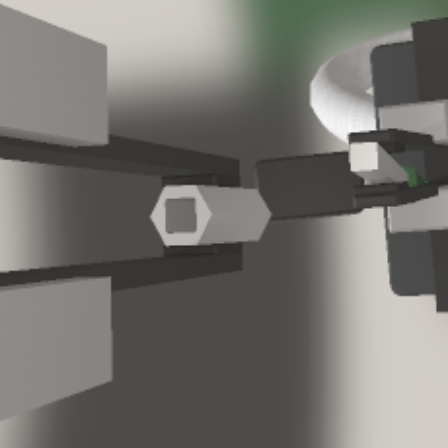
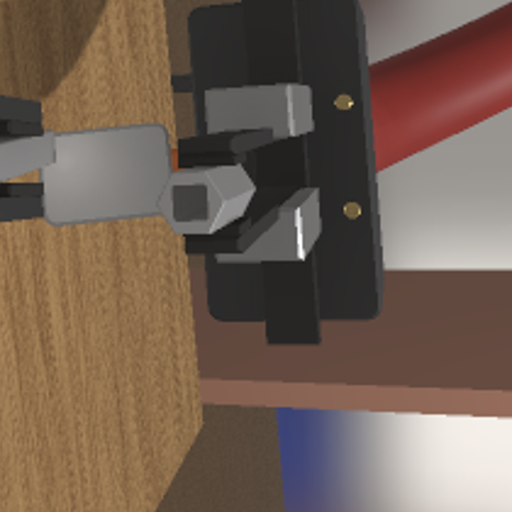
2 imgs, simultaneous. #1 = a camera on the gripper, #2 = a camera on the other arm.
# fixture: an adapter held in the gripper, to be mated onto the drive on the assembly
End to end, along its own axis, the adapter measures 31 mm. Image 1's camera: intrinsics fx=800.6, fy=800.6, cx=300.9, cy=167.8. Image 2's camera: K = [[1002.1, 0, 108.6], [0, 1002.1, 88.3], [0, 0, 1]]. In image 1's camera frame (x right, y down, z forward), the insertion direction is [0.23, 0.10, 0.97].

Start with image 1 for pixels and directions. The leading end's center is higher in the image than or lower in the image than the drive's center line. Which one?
Lower
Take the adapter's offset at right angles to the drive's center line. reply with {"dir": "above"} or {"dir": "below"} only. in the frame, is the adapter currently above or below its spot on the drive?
{"dir": "below"}
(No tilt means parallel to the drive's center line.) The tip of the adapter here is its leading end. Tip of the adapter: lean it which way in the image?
Left
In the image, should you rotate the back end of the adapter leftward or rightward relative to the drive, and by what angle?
Rightward, 6°
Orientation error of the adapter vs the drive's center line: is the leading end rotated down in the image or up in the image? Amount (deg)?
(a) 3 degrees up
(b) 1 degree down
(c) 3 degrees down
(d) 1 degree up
a
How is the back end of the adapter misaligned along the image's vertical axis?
Tilted down
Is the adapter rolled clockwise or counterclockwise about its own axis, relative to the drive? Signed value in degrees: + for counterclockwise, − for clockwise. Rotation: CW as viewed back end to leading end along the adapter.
-2
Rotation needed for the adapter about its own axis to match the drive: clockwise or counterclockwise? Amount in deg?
Counterclockwise, 2 degrees
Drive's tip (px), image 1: (363, 156)
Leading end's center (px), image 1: (245, 215)
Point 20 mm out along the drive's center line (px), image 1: (348, 144)
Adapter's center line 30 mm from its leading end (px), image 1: (183, 215)
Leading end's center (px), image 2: (190, 203)
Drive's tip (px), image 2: (39, 146)
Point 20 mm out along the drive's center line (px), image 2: (65, 139)
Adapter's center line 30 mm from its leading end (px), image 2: (224, 189)
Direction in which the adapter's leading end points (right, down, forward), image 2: [-0.32, -0.01, -0.95]
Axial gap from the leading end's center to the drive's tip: 2 mm
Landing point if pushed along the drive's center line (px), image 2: (189, 204)
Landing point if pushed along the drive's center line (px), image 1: (247, 215)
